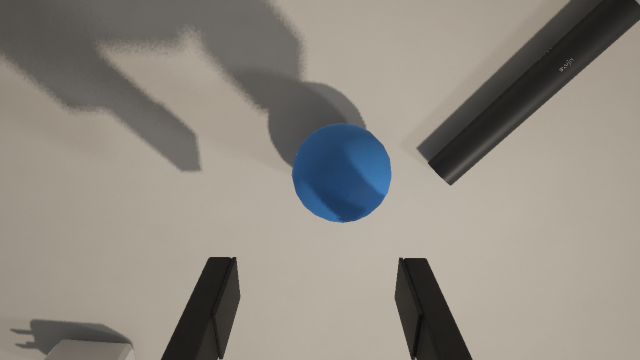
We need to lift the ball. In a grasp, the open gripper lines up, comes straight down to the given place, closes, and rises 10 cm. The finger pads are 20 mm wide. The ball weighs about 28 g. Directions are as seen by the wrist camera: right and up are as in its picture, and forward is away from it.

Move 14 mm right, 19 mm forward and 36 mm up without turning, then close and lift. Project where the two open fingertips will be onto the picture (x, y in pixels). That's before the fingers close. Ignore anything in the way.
(279, 184) and (418, 185)

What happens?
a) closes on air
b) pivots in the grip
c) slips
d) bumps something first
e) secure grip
e
